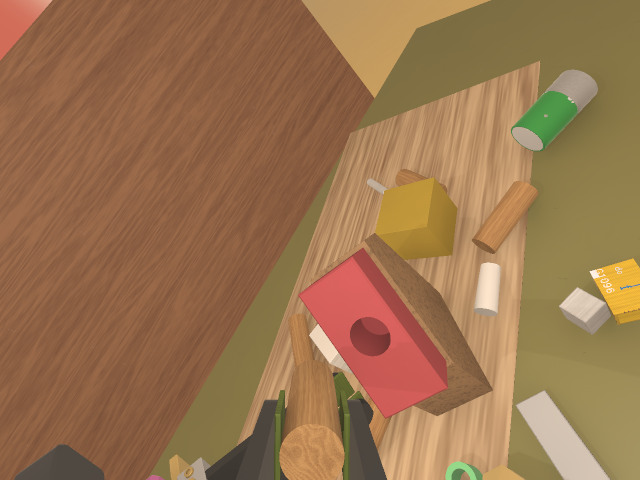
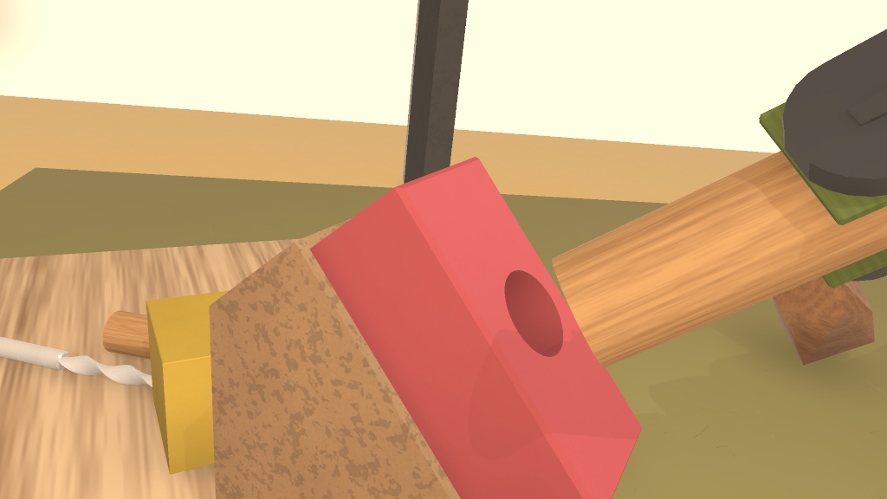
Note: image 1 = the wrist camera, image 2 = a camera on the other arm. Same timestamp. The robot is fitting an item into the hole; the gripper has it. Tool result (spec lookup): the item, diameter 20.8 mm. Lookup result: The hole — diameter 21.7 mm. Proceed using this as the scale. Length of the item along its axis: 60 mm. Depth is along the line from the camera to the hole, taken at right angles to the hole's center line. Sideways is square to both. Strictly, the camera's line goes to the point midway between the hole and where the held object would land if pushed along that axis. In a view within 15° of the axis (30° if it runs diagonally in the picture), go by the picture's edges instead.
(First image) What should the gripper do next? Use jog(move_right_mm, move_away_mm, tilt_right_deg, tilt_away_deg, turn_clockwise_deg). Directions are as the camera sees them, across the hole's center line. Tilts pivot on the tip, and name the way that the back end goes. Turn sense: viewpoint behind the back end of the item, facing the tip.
jog(14.3, -24.8, -13, 17, 0)
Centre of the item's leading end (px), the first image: [312, 381]
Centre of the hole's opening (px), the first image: [369, 336]
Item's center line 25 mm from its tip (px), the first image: [312, 405]
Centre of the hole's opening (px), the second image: [534, 312]
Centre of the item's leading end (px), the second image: [578, 312]
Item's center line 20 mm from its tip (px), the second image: [687, 263]
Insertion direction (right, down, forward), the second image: [-0.71, 0.43, 0.55]
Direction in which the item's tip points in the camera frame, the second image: [-0.87, 0.43, 0.22]
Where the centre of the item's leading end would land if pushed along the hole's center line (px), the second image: [478, 358]
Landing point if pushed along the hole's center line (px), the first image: [326, 358]
